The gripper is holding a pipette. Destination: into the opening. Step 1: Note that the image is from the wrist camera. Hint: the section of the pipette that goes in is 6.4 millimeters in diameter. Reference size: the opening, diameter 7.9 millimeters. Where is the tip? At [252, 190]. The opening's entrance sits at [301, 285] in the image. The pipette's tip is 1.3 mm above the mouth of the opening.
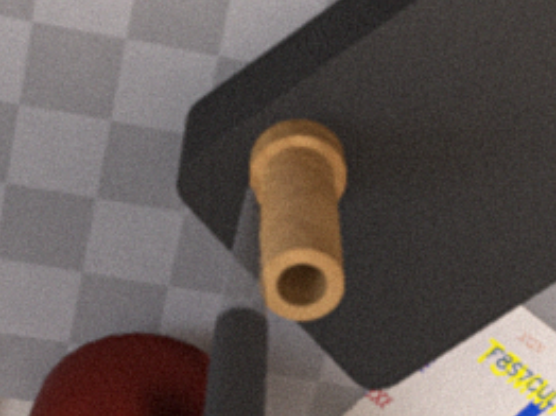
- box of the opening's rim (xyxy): [275, 263, 327, 306]
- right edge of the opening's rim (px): [327, 284]
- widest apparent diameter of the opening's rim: 52 px
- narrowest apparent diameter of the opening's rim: 43 px
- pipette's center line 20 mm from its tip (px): [245, 278]
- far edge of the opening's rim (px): [301, 306]
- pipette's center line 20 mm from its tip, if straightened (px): [248, 277]
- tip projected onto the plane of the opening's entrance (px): [252, 186]
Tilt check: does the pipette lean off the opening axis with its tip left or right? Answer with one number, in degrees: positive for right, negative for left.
1
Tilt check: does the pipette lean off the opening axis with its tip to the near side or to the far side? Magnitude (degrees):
1° to the near side
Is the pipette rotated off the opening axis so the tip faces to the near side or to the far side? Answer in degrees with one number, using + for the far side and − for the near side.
-1
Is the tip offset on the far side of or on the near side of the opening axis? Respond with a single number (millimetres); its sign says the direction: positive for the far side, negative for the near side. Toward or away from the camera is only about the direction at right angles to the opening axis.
-17.4
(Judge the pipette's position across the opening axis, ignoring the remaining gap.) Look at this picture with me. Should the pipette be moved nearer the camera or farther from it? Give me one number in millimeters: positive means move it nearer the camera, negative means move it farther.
-17.4 mm
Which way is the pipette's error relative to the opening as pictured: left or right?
Left
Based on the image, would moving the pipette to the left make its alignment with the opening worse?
Yes
